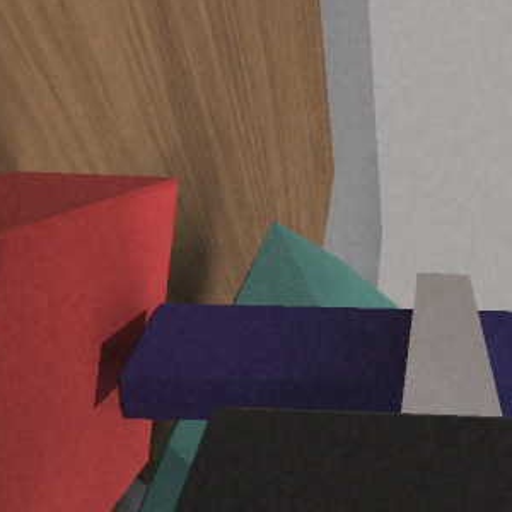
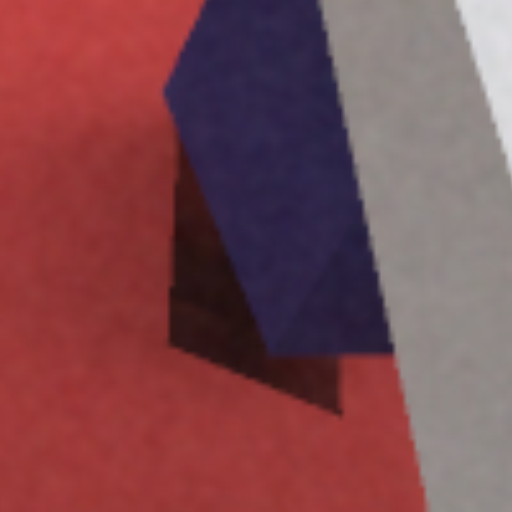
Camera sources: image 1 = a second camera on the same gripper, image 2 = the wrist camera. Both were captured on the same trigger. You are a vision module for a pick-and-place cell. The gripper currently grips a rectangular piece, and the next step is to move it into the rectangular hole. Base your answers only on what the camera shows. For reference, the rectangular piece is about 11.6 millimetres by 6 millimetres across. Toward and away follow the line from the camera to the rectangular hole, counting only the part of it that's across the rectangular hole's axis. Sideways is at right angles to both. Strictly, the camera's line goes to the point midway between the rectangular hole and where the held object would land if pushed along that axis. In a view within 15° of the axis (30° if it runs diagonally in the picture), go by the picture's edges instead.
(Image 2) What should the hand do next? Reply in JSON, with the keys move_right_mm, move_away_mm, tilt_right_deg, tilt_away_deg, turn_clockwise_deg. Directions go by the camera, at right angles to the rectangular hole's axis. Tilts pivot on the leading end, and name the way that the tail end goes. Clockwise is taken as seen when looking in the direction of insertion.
{"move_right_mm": -0.2, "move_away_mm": -0.3, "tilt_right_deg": 1, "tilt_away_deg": 0, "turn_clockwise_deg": 24}
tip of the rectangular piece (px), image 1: [137, 357]
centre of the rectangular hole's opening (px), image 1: [122, 354]
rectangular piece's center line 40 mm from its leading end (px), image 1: [461, 363]
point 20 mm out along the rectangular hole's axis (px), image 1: [286, 360]
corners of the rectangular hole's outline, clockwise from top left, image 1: [101, 343], [147, 308], [140, 364], [93, 409]
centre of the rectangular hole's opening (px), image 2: [255, 244]
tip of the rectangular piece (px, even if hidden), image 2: [274, 224]
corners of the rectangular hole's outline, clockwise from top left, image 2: [179, 92], [336, 150], [341, 417], [167, 344]
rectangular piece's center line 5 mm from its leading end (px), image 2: [308, 166]
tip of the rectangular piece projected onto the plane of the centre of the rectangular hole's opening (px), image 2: [263, 243]
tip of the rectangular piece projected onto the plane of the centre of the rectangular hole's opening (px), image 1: [122, 357]
